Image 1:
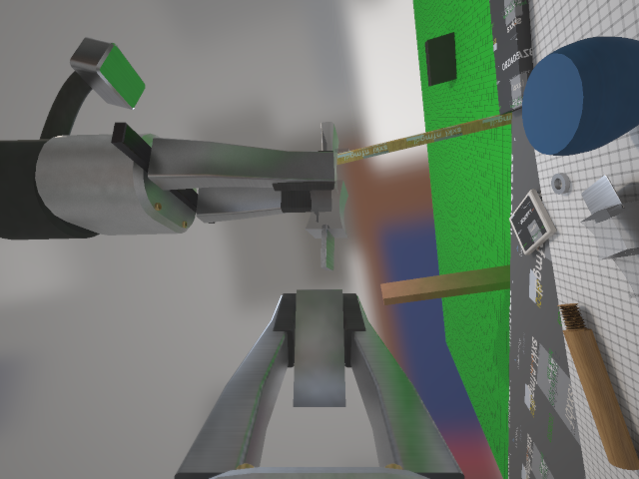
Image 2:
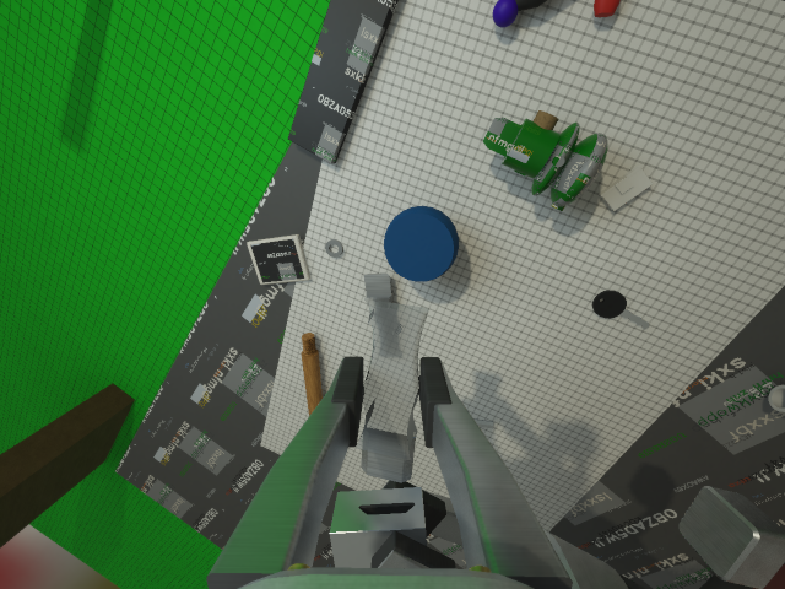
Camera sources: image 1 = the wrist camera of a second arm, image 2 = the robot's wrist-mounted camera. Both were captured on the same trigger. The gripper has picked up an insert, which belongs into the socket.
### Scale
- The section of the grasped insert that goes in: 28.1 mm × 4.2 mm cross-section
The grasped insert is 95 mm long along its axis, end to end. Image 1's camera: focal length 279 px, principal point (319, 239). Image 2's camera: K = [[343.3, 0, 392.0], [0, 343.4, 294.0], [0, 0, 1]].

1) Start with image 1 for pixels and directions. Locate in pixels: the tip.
(327, 269)

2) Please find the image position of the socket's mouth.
(318, 294)

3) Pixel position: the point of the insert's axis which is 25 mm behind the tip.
(327, 230)

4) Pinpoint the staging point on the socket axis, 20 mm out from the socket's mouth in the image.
(318, 263)

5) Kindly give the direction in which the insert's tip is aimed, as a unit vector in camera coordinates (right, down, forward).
[-0.03, 0.98, -0.20]

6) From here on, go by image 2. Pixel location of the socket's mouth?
(386, 508)

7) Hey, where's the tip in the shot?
(384, 476)

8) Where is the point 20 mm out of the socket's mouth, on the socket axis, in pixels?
(383, 478)

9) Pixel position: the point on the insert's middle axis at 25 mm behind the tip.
(388, 435)

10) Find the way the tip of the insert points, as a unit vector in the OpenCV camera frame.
[-0.08, 0.97, 0.25]

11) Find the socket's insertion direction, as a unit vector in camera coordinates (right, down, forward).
[0.07, 0.96, 0.27]

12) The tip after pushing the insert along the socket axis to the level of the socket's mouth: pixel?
(387, 500)

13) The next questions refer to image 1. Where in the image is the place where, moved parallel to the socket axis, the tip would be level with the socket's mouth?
(327, 294)

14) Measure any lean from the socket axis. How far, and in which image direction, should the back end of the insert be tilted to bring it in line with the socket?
2° to the left

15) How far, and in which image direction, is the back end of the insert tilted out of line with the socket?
2° to the right

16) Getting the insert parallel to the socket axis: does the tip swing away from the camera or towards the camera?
Towards

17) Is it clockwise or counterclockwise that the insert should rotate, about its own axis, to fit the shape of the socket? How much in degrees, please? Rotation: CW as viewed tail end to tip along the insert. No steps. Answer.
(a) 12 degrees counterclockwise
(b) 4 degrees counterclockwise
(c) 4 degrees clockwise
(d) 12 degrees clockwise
a

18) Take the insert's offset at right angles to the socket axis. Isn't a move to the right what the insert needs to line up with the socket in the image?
No

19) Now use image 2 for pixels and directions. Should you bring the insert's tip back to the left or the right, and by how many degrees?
The right, 9°
